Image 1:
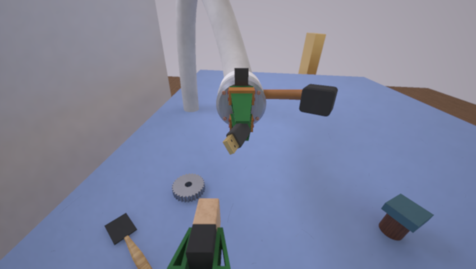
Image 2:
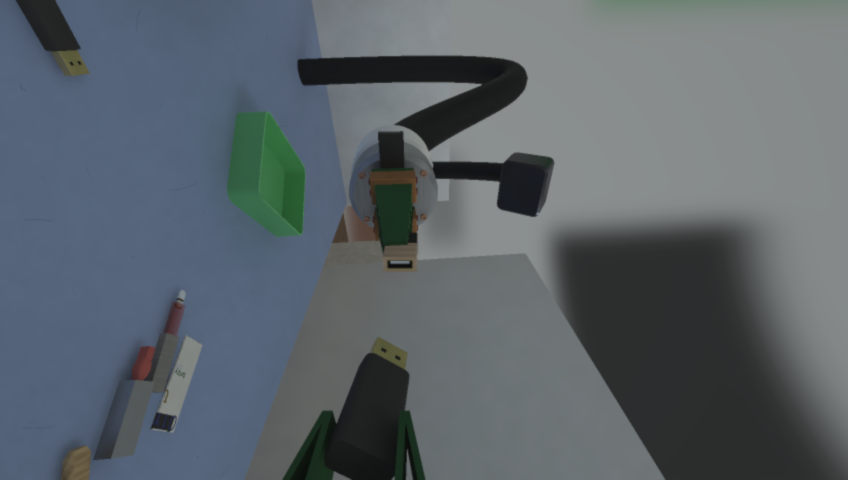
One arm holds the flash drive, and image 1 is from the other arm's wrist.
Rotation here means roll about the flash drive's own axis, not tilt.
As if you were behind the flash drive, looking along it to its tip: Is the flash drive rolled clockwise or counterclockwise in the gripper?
clockwise
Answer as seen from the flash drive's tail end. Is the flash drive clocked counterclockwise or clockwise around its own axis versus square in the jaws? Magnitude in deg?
clockwise, 31 degrees
